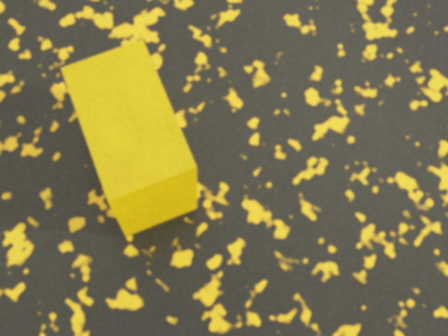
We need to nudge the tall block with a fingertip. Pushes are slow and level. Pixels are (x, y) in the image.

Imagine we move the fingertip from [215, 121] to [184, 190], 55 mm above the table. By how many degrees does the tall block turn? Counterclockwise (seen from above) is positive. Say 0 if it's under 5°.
-18
